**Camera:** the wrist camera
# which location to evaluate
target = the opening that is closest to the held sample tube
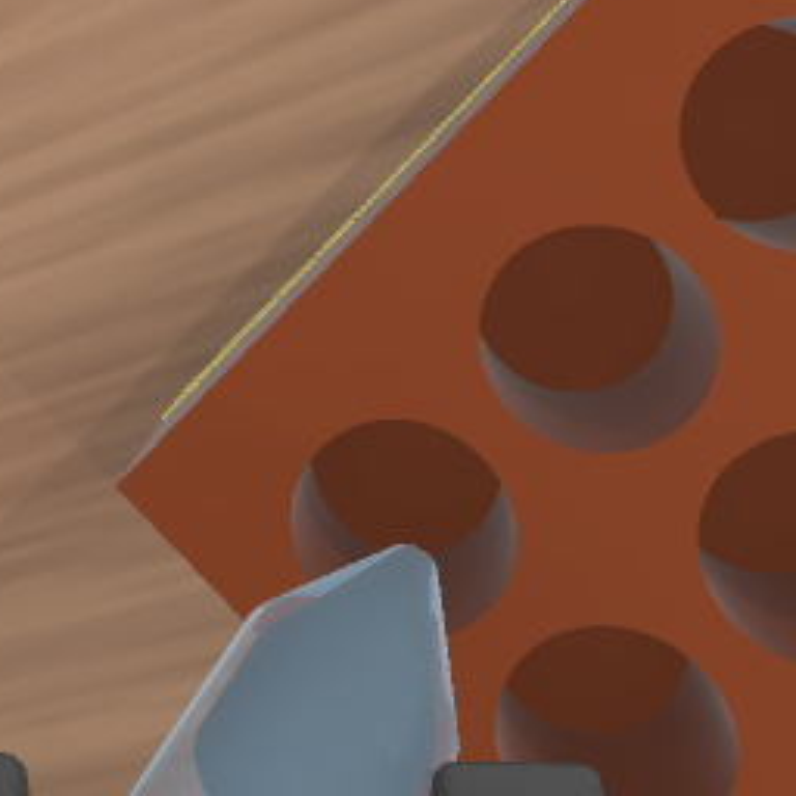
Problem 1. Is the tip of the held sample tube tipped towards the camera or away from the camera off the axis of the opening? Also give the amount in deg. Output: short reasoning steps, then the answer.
Tip at [412, 566]
20 mm back along its center line: [323, 736]
If it were straight, that would be at [409, 682]
The difference has a component of 80.2 px away from the camera
At about 13.79 px/mm, that's 80.2 / 13.79 = 5.8 mm
Its rear end leans asin(5.8 / 20) = 17° that way, so its tip points towards the camera
Answer: towards, 17°

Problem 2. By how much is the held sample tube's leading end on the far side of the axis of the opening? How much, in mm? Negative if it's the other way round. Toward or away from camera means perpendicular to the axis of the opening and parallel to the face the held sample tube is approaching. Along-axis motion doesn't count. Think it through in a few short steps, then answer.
Tip at [412, 566], opening at [401, 529]
Gap along the axis ≈ 8.3 mm
Pushed straight in, it lands at [413, 530]
Its miss has a component of 0.8 px towards the camera
Scale that way ≈ 10.59 px/mm
Offset = 0.8 / 10.59 = 0.1 mm
Answer: -0.1

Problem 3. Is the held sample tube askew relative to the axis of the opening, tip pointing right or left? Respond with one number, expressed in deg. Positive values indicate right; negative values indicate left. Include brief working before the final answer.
Tip at [412, 566]
20 mm back along its center line: [323, 736]
If it were straight, that would be at [409, 682]
The difference has a component of 86.2 px left
At about 14.14 px/mm, that's 86.2 / 14.14 = 6.1 mm
Its rear end leans asin(6.1 / 20) = 18° that way, so its tip points right
Answer: 18

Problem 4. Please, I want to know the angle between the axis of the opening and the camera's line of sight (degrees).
21°

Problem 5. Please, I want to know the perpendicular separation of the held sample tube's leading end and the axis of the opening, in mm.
1.1 mm
